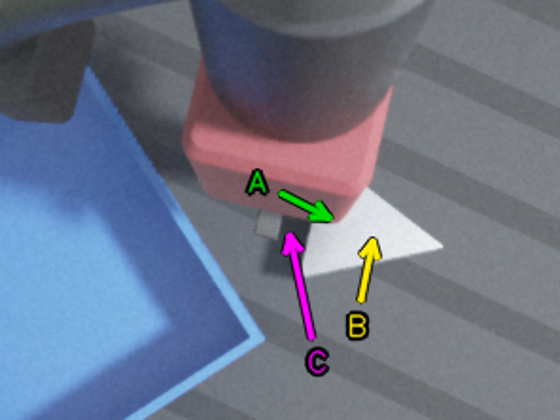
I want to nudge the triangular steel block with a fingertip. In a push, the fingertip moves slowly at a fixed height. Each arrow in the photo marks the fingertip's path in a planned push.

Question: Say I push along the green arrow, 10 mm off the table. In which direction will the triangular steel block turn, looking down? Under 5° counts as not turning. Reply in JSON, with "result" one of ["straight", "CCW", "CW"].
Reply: {"result": "straight"}
